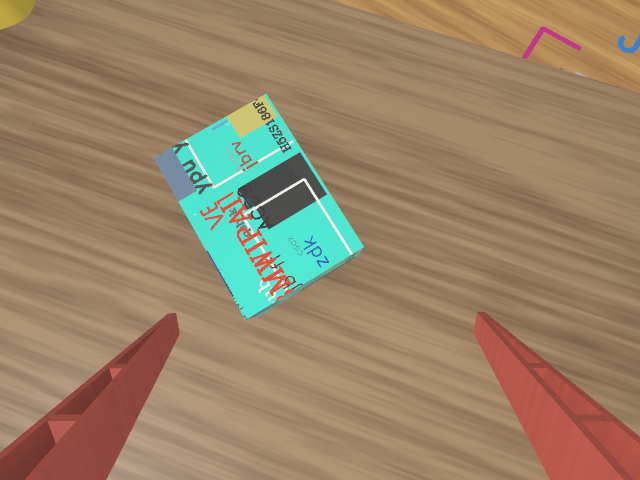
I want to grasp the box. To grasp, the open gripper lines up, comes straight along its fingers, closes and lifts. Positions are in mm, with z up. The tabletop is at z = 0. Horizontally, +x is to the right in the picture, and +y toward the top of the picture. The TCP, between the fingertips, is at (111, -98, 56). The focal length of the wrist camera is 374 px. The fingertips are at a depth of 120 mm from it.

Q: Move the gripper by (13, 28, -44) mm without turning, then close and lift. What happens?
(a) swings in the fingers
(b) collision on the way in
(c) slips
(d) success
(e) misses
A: b

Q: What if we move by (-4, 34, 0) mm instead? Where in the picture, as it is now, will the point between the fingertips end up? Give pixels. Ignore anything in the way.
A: (314, 217)

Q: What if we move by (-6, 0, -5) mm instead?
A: (307, 322)

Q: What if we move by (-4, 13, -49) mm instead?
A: (316, 286)
